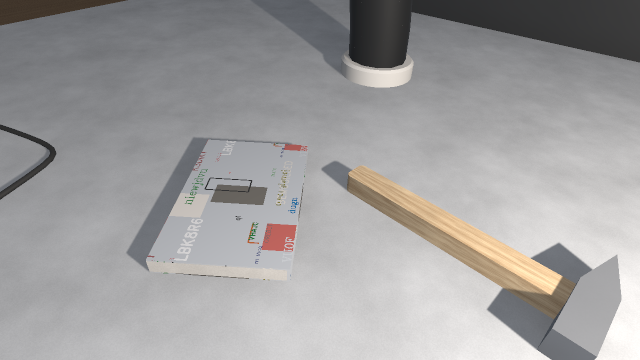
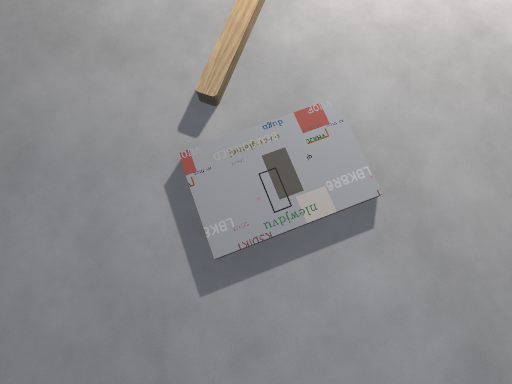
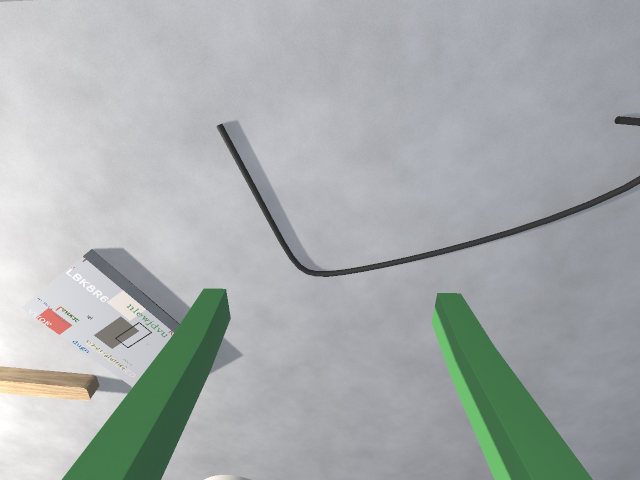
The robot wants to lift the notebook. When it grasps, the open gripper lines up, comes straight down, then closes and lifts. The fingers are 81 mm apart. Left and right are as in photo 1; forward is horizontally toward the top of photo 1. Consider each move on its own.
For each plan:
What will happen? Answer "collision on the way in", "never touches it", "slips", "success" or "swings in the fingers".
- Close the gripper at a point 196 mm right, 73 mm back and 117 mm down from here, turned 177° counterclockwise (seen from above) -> slips
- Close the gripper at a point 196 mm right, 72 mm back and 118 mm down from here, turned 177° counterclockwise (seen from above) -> slips
